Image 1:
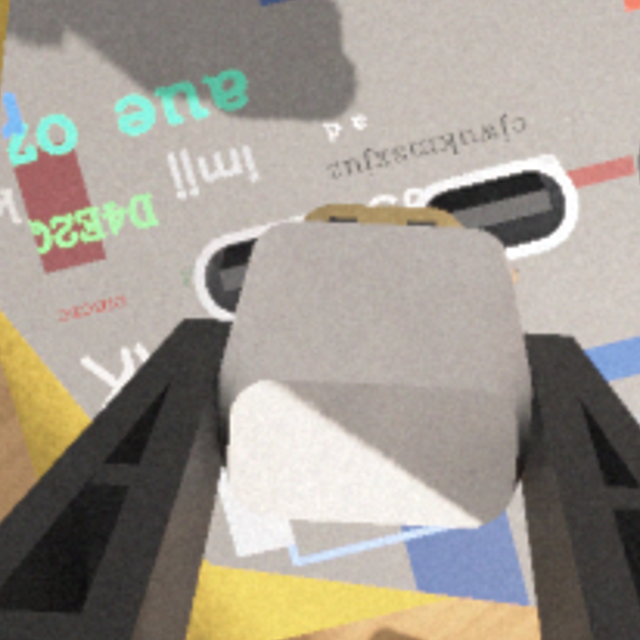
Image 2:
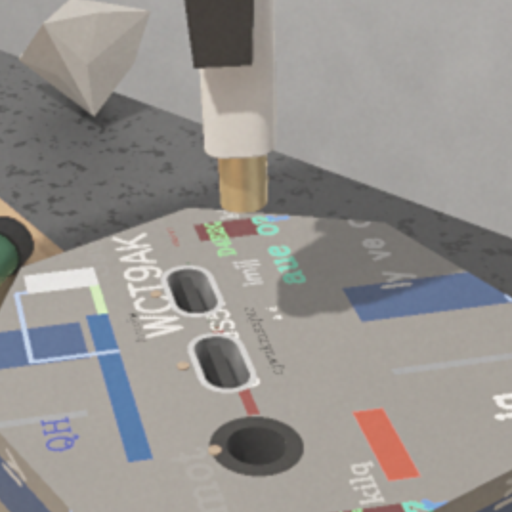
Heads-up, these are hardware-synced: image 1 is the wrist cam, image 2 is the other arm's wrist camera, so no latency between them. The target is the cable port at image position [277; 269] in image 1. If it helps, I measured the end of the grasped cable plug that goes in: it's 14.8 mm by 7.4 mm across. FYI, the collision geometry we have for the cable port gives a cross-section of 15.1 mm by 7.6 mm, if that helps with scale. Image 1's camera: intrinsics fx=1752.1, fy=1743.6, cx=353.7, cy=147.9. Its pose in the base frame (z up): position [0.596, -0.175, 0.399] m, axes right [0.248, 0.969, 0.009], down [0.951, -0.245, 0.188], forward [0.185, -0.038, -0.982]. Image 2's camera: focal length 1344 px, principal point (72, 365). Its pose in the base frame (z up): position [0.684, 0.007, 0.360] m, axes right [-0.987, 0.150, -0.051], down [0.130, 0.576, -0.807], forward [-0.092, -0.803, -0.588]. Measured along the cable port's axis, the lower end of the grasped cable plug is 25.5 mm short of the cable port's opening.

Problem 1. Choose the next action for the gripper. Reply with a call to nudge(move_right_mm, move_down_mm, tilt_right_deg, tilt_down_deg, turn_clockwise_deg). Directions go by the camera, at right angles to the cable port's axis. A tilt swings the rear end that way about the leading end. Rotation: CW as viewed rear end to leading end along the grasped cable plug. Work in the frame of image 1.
nudge(-9.8, 8.8, 2, -4, -17)
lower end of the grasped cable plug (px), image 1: (381, 245)
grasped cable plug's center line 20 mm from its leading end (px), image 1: (377, 327)
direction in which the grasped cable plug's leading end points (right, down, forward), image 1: [0.03, -0.25, 0.97]
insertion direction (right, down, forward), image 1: [-0.01, -0.19, 0.98]
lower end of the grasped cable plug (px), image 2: (244, 192)
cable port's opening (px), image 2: (191, 290)
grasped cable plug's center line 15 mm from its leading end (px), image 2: (240, 106)
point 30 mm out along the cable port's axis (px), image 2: (192, 140)
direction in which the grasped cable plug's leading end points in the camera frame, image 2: [0.11, 0.83, 0.55]
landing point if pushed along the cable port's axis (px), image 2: (241, 322)
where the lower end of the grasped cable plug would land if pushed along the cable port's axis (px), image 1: (375, 184)
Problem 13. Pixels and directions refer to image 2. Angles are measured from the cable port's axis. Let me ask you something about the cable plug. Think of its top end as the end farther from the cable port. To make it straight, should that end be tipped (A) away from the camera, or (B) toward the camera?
B
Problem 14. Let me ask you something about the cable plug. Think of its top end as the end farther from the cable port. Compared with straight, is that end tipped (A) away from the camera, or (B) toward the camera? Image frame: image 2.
A
